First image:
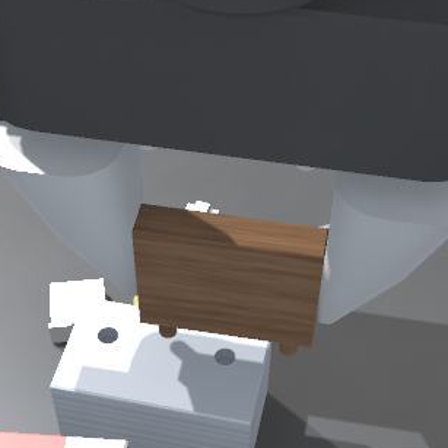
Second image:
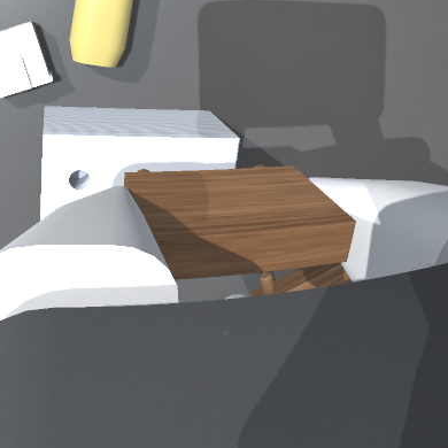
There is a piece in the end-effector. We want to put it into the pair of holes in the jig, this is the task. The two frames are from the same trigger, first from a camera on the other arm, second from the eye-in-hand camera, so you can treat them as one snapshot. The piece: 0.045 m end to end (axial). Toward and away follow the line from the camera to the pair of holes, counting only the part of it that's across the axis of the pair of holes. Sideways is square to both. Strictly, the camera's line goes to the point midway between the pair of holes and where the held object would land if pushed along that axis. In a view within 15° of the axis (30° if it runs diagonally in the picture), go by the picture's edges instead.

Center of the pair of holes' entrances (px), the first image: (166, 345)
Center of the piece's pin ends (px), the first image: (227, 341)
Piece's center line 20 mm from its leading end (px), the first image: (229, 295)
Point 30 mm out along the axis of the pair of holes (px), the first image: (162, 275)
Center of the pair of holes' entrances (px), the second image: (140, 181)
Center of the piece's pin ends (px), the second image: (202, 174)
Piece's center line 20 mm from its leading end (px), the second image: (222, 204)
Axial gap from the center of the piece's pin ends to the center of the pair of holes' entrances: 0.0031 m
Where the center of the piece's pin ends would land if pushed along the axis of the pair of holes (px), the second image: (199, 170)
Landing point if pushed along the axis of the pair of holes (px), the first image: (227, 347)
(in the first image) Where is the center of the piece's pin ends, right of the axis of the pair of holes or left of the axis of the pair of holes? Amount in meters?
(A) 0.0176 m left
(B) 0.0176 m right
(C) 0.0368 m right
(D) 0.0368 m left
B
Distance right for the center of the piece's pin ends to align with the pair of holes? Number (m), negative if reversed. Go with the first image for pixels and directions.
-0.0176
